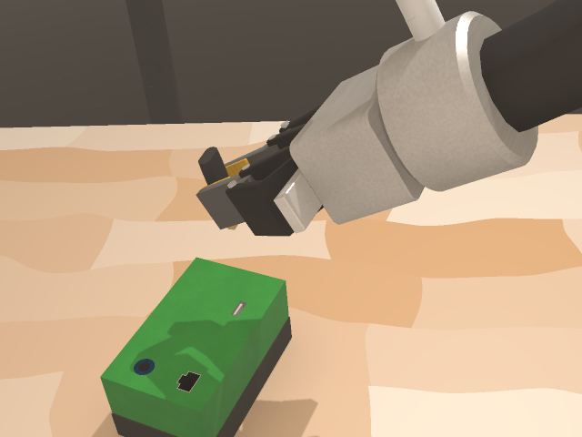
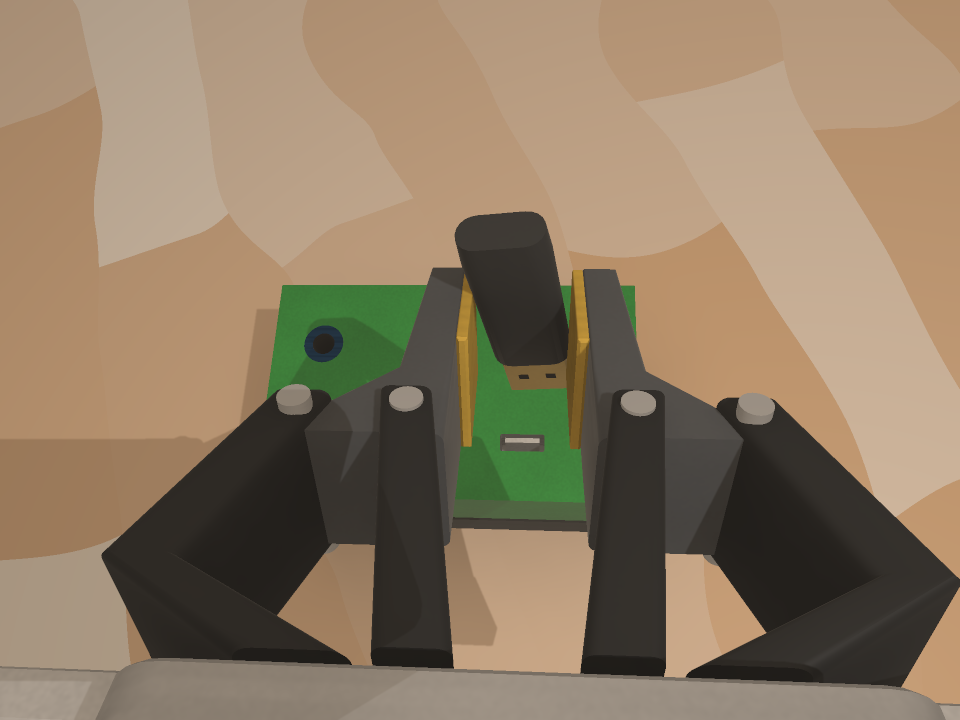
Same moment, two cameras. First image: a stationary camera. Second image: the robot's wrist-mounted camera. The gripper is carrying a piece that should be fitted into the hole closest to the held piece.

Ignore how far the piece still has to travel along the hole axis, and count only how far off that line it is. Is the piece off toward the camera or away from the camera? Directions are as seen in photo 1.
away from the camera
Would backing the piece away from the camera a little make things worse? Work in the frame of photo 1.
Yes
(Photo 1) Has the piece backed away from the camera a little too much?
Yes
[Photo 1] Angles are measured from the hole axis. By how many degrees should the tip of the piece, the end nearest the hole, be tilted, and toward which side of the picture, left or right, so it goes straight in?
11.7° to the left
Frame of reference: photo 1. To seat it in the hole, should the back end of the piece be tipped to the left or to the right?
right
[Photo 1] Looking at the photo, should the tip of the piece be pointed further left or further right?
It should be pointed further left.
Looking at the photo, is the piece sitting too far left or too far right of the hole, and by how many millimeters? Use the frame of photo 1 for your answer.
Too far right, 5.4 mm
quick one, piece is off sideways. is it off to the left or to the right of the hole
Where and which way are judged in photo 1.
to the right
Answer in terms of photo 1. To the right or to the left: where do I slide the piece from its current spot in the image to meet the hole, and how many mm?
To the left, 5.4 mm
